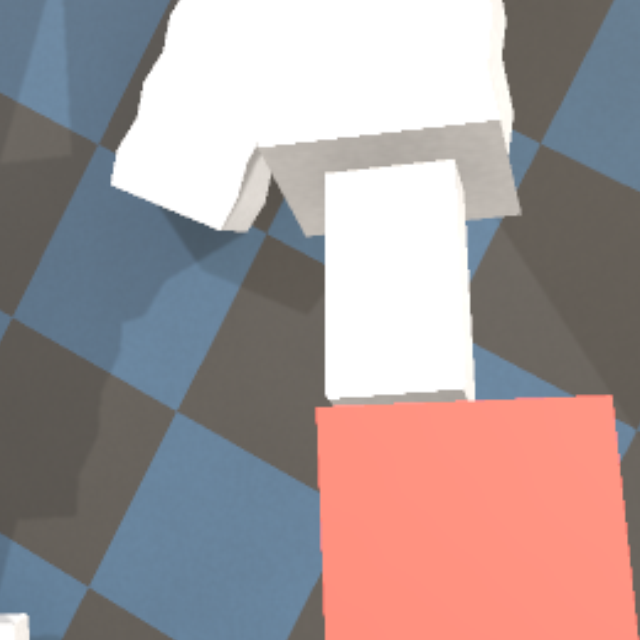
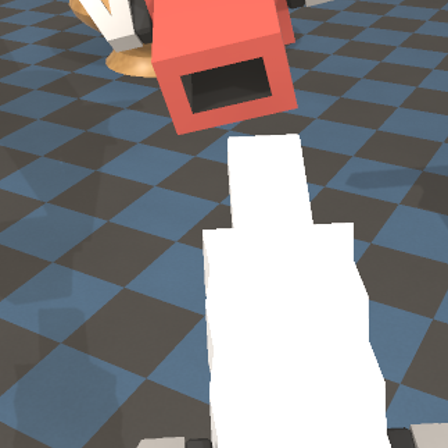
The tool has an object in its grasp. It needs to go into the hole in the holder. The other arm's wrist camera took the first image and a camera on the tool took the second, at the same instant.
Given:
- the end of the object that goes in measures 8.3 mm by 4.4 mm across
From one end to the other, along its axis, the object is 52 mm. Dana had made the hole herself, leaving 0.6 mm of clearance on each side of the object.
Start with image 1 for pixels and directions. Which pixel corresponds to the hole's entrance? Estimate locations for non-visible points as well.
(454, 415)
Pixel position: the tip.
(401, 405)
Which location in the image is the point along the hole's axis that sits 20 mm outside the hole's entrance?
(429, 66)
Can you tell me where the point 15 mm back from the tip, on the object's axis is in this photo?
(395, 184)
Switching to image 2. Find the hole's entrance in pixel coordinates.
(226, 86)
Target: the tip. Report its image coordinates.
(262, 146)
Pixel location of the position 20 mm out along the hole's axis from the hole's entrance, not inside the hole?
(238, 209)
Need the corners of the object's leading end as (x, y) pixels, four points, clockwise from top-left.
(229, 137), (297, 134), (294, 156), (229, 159)
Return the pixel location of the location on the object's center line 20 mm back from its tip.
(279, 300)
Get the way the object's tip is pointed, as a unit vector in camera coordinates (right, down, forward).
[-0.05, -0.77, 0.64]
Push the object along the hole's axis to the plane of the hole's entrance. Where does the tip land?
(261, 137)
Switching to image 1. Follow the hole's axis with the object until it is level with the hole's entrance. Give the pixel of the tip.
(403, 435)
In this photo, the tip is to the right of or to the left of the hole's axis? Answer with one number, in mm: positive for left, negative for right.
+2.9
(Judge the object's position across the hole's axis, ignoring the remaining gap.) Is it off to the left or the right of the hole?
left
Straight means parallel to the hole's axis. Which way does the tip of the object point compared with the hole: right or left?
Left
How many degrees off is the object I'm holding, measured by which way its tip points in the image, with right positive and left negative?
-2°
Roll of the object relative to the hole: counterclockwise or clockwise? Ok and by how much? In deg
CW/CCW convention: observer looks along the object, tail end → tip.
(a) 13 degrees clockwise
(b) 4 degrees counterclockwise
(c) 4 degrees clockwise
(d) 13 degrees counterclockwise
a
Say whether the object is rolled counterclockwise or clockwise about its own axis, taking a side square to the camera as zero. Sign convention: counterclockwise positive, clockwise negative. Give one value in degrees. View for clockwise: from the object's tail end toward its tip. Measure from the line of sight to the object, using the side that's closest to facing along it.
-10
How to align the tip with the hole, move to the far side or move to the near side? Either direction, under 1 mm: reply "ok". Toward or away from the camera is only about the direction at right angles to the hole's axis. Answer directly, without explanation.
near side
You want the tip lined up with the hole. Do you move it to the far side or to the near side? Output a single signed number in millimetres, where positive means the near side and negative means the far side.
+8.2
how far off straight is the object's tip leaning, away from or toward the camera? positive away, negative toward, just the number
-12°
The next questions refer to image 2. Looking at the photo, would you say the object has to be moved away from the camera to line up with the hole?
No
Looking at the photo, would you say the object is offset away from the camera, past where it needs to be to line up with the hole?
Yes
